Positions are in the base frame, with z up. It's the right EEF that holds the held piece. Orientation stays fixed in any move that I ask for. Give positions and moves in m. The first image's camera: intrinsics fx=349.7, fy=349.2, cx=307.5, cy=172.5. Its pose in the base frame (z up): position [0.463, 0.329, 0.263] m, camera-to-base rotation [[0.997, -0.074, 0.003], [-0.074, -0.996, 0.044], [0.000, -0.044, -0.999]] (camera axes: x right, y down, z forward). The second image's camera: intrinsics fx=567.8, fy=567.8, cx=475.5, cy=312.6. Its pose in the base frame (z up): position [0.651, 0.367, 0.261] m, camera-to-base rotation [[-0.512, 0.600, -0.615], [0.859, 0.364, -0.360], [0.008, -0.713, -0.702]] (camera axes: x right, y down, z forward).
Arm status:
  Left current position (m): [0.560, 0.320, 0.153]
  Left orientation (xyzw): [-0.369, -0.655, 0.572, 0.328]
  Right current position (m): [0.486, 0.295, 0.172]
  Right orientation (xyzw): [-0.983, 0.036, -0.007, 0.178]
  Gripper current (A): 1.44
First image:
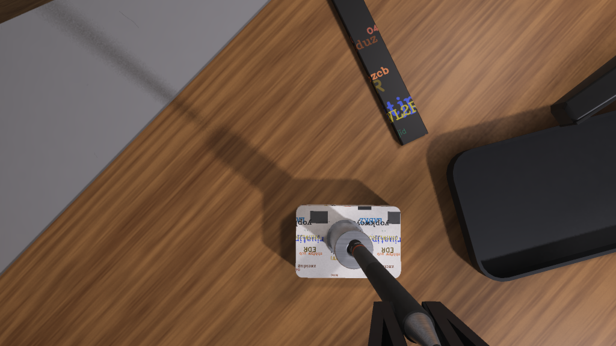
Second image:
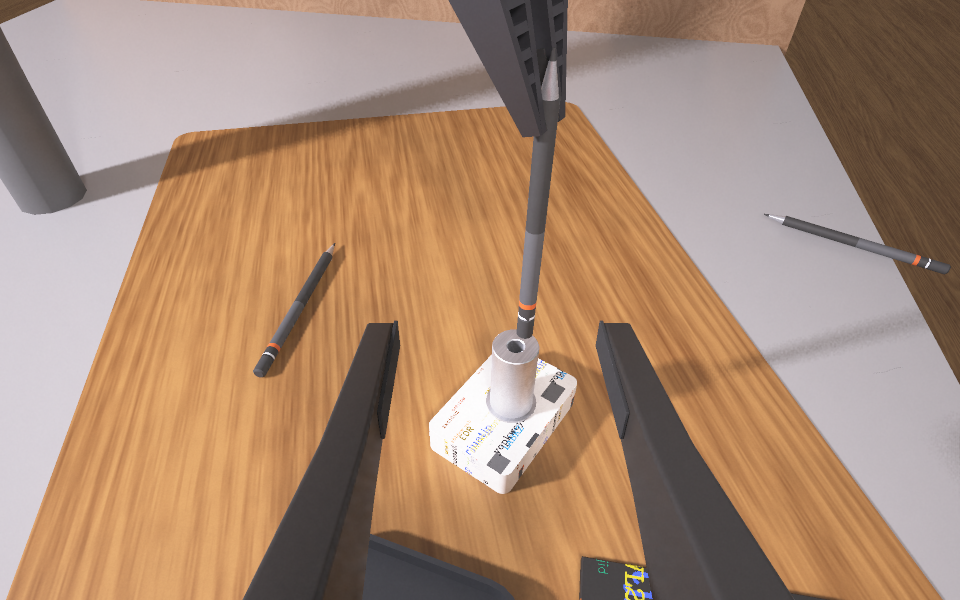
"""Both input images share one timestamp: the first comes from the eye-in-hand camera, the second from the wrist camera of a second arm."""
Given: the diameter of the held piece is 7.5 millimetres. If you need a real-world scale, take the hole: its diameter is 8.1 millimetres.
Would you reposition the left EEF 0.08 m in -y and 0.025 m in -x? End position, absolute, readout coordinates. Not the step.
[0.535, 0.240, 0.153]
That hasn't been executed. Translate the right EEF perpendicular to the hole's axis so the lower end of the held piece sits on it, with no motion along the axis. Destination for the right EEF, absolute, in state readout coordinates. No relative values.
[0.486, 0.291, 0.172]
